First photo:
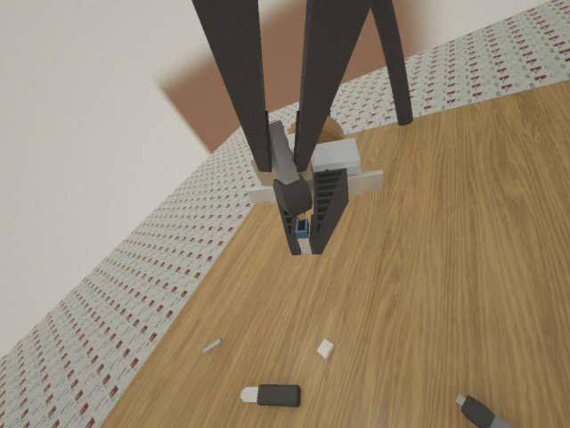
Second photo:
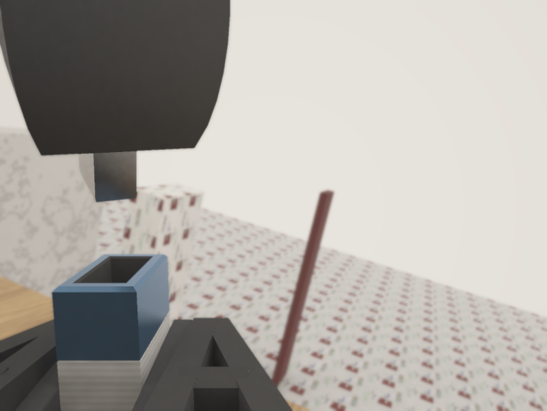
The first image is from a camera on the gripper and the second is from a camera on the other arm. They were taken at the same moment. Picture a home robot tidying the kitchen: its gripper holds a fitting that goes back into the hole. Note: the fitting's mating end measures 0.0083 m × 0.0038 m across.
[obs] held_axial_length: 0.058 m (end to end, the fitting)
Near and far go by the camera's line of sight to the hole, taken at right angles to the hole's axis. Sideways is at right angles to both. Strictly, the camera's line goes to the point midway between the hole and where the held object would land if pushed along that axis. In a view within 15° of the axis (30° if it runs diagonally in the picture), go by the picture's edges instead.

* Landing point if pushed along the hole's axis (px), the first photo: (302, 226)
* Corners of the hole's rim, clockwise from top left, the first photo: (298, 220), (305, 219), (304, 229), (297, 230)
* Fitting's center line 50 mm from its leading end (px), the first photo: (273, 139)
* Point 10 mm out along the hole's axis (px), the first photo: (298, 214)
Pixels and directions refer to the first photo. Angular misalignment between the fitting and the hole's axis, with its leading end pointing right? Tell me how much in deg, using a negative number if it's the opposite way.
3
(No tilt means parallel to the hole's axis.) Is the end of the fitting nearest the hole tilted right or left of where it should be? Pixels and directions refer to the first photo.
right
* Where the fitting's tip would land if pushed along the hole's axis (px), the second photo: (111, 264)
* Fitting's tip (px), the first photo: (300, 217)
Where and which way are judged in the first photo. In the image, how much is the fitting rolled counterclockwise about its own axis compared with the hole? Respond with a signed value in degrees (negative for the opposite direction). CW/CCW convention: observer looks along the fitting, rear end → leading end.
32
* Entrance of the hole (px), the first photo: (301, 224)
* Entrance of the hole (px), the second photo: (116, 268)
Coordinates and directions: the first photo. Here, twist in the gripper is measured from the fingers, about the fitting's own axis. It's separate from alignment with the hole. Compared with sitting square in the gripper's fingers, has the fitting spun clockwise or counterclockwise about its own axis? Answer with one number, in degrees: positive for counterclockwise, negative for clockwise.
19
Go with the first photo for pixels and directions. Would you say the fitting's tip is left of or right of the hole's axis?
Right
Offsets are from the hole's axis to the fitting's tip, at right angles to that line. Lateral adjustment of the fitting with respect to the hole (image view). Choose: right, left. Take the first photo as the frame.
Left
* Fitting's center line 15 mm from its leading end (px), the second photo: (101, 30)
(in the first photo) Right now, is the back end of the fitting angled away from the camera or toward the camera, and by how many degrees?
Away from the camera, 16 degrees
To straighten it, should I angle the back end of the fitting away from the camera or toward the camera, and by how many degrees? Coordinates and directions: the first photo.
Toward the camera, 16 degrees
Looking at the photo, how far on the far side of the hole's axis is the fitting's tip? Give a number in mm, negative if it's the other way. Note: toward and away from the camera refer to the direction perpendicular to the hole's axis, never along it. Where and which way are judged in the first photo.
-1.5
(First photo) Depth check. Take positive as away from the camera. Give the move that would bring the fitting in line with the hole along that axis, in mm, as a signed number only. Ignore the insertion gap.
+1.5
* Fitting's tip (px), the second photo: (106, 185)
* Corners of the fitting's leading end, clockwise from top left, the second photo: (80, 174), (115, 171), (135, 198), (96, 202)
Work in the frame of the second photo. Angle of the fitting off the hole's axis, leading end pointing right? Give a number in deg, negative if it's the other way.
-1
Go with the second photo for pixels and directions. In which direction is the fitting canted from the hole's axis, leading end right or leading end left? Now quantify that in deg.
Left, 1°
